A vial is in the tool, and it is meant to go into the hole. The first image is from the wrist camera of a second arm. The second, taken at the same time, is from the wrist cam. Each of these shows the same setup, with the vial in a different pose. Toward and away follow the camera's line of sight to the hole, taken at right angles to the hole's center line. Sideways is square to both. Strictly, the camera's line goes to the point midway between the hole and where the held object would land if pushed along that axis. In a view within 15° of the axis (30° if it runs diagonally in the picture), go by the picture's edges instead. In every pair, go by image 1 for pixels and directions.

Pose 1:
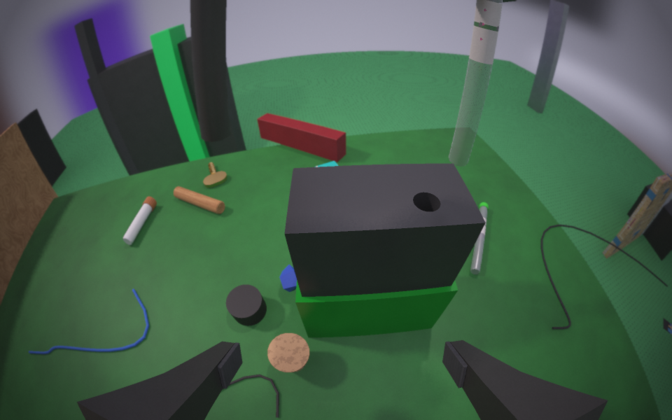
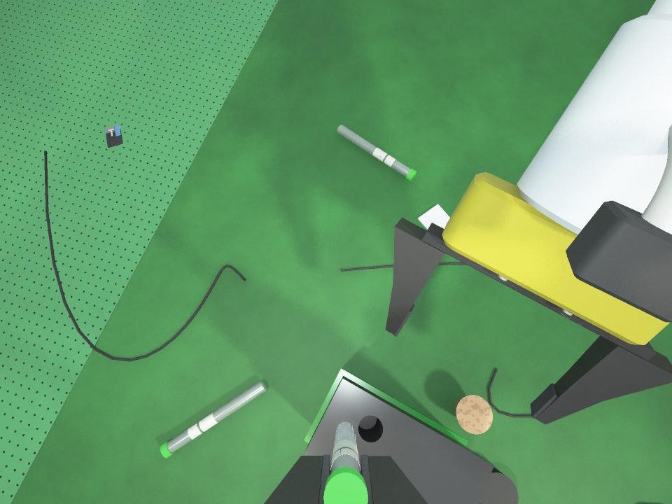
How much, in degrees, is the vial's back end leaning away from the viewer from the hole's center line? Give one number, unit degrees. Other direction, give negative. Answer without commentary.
0.0

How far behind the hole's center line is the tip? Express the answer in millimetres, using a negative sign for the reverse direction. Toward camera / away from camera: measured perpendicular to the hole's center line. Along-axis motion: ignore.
+10

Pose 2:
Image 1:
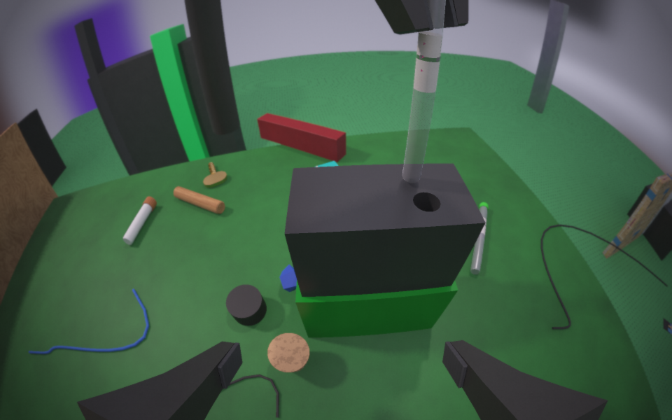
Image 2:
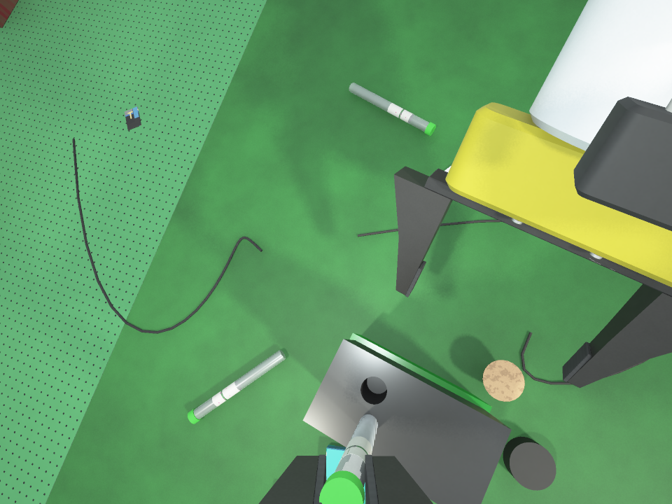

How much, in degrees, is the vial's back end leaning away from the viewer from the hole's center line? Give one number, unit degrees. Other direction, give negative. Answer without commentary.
0.0

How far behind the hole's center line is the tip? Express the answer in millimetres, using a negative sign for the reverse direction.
+11

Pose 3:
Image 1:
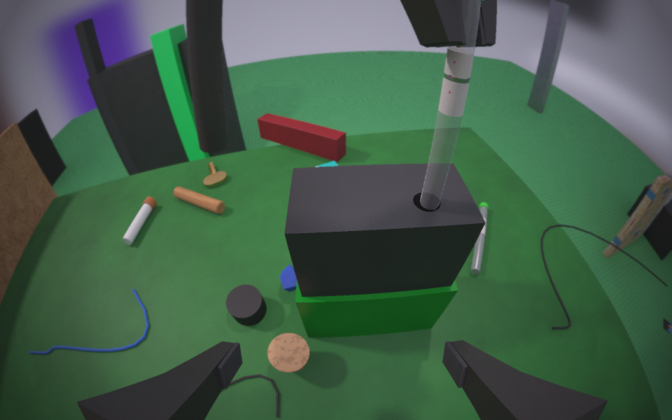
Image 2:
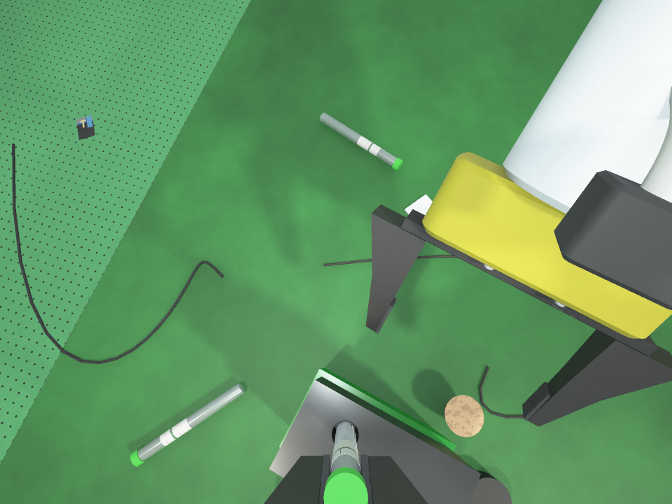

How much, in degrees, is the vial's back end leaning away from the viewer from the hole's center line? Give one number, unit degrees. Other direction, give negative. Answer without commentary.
0.0

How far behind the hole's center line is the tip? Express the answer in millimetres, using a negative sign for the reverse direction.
-1

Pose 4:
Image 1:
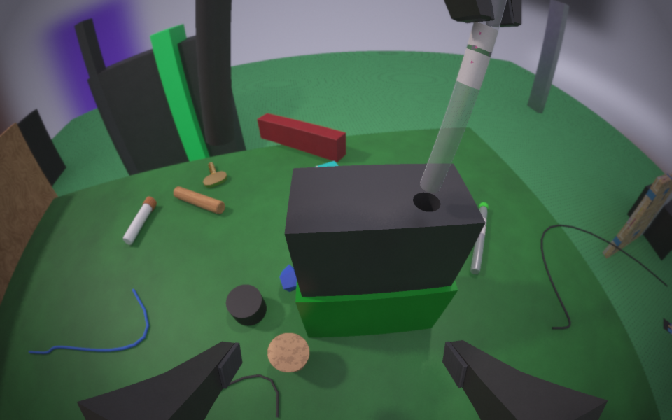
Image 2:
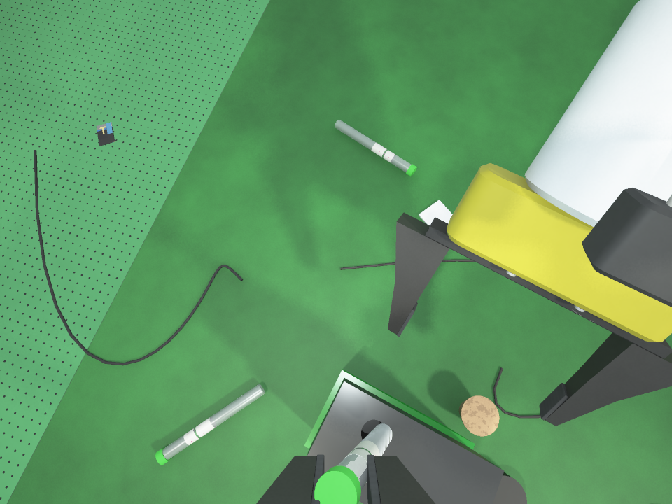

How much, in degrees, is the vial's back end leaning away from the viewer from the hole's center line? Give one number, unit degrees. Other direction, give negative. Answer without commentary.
+10.2

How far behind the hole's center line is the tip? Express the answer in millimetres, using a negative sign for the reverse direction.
-4
